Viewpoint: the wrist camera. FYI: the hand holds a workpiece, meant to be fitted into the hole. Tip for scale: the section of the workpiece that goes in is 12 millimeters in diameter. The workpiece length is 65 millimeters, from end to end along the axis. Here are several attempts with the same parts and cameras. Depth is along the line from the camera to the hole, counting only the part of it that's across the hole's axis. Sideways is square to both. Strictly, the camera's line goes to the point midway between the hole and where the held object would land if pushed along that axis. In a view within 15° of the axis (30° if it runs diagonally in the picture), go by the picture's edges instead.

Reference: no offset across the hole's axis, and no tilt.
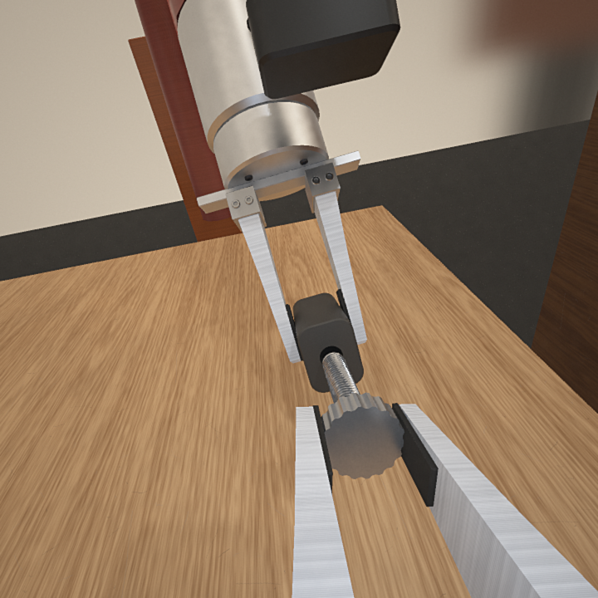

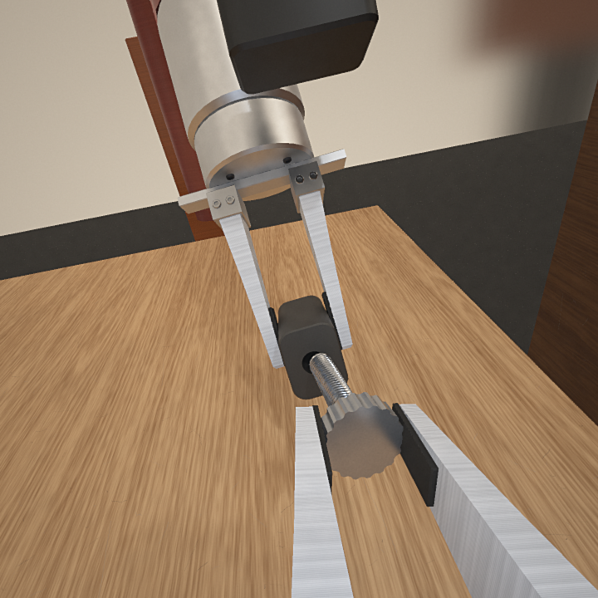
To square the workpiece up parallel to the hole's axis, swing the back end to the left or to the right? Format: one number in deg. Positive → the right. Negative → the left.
-6
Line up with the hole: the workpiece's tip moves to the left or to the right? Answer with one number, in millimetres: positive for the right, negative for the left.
-3.0
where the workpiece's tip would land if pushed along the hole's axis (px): [320, 362]

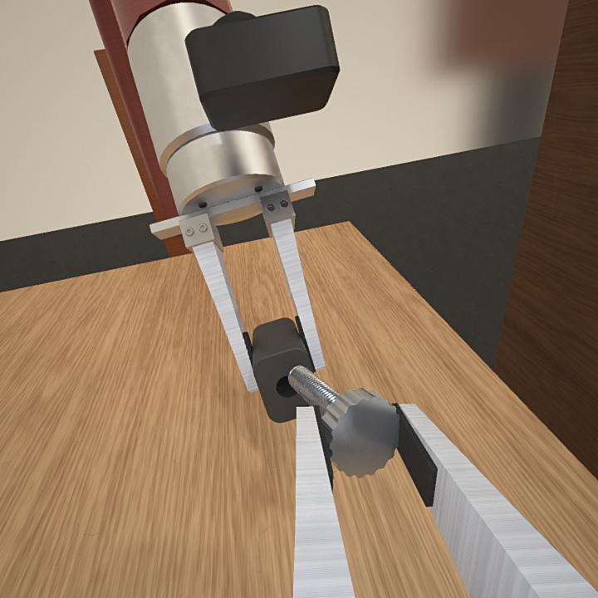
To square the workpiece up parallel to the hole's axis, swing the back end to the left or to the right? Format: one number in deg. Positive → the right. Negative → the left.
-15
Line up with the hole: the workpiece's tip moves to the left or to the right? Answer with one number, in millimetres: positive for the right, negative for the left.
-6.6
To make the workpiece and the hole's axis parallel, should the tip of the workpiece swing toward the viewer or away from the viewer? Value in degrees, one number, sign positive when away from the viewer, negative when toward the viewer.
-2
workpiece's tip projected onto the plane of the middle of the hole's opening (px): [297, 371]
